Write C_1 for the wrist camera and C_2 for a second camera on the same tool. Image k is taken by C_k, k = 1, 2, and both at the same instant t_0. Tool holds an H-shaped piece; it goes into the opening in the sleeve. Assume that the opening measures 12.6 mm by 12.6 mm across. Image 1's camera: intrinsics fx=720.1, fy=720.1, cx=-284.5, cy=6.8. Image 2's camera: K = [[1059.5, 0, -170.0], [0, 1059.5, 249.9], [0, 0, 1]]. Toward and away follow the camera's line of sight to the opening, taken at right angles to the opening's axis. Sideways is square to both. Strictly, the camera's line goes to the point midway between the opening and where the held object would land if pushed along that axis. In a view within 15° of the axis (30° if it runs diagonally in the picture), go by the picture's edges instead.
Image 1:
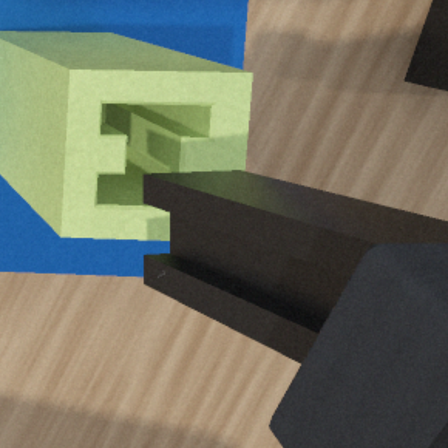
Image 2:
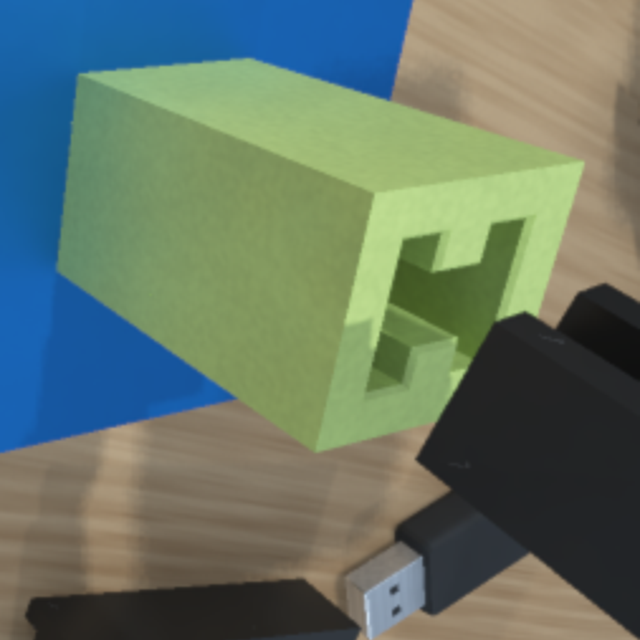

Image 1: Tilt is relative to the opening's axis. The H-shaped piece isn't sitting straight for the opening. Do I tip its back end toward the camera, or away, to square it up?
Toward

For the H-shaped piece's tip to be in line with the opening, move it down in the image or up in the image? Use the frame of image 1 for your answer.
up

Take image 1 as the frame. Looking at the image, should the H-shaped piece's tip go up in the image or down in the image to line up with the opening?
up

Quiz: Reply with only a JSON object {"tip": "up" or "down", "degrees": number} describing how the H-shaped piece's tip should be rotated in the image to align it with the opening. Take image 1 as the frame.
{"tip": "up", "degrees": 12}

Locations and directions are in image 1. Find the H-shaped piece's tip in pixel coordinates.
(192, 226)

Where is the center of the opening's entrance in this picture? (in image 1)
(154, 156)

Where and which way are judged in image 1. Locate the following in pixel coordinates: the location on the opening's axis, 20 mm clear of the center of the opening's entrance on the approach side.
(269, 222)

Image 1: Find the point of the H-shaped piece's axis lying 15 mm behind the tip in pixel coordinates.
(327, 275)

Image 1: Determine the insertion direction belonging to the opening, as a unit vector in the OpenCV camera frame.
[0.07, -0.10, 0.99]

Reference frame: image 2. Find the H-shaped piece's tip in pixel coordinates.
(508, 372)

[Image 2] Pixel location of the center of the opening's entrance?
(449, 308)

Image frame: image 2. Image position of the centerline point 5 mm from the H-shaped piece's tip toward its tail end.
(581, 421)

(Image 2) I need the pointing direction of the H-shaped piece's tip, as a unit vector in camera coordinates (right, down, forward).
[-0.46, -0.54, 0.71]

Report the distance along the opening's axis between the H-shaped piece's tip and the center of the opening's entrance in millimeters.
8.8 mm

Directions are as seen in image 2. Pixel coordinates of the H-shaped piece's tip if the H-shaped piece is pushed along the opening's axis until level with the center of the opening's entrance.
(399, 316)

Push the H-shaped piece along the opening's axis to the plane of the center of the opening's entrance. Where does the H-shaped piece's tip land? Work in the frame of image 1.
(150, 197)
